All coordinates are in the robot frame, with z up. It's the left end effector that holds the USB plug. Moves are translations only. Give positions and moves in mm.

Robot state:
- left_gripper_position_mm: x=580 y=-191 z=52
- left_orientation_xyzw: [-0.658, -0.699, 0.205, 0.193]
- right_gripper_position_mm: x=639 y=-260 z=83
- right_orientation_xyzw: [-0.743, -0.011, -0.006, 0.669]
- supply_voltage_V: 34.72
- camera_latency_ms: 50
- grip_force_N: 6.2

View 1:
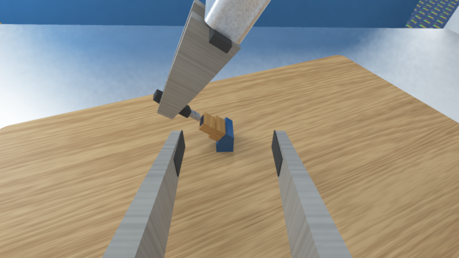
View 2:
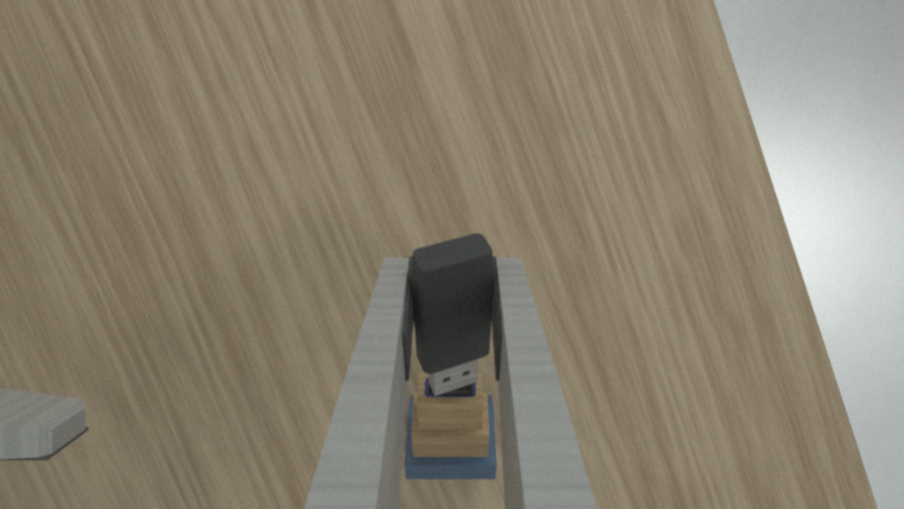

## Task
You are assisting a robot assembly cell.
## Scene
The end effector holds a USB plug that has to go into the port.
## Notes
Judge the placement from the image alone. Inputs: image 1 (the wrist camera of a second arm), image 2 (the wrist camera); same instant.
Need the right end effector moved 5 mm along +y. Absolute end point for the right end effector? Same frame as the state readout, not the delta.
x=639 y=-255 z=83
